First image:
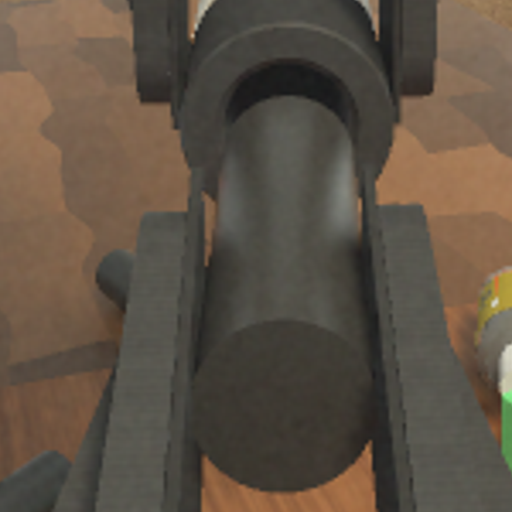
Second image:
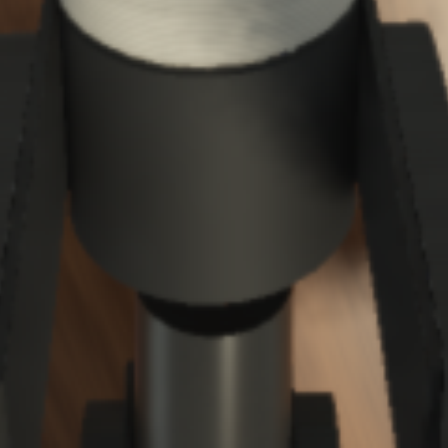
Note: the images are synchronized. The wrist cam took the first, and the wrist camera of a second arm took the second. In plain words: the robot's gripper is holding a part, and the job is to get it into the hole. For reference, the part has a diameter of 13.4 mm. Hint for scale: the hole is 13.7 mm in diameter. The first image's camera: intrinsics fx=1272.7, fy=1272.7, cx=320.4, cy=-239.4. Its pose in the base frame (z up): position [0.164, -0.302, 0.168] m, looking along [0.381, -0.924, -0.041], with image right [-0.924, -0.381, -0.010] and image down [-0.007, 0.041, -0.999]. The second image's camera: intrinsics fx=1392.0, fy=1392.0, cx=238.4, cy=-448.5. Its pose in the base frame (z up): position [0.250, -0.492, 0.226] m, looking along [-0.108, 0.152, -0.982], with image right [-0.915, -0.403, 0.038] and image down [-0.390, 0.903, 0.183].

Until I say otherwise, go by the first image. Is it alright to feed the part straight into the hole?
Yes. It's lined up and straight, so slide it straight in.
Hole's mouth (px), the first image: (287, 127)
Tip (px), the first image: (288, 158)
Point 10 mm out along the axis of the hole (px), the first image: (288, 169)
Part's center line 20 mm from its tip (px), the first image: (286, 261)
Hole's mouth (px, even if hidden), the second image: (212, 194)
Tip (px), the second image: (214, 271)
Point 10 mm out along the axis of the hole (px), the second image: (214, 294)
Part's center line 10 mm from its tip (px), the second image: (213, 368)
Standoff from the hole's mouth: 7.7 mm
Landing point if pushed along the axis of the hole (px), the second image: (212, 195)
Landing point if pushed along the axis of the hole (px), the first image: (287, 127)
